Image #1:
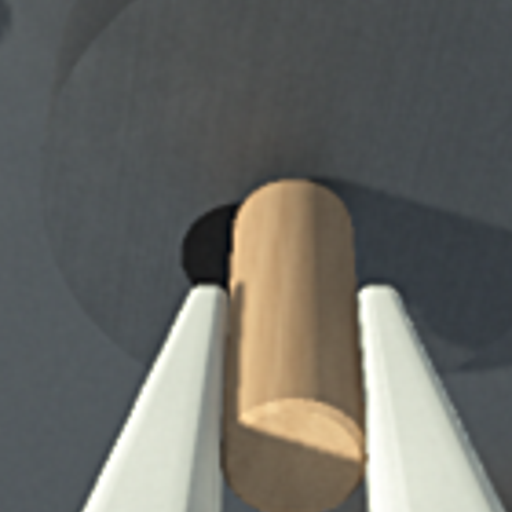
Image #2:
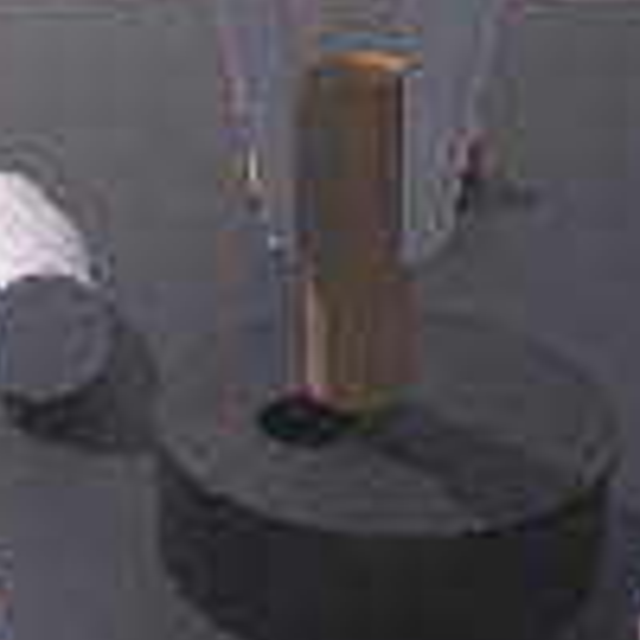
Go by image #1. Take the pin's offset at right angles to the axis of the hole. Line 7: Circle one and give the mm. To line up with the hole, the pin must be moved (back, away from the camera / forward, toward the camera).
Back, away from the camera, 4 mm
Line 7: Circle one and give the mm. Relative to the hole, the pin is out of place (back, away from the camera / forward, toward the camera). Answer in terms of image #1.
Forward, toward the camera, 4 mm
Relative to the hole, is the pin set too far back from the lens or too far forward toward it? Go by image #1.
Too far forward toward the lens, 4 mm.
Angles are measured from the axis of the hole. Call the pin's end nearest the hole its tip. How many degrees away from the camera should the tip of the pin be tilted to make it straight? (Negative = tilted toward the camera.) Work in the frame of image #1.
-4°
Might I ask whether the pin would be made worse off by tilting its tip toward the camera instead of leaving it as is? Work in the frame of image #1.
No
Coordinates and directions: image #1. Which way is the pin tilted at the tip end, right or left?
Right
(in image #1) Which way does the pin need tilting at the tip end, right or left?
Left
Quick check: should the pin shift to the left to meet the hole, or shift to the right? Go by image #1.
It should shift to the left.
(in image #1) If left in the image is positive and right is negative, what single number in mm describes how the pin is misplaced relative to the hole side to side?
-6 mm
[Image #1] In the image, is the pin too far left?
No
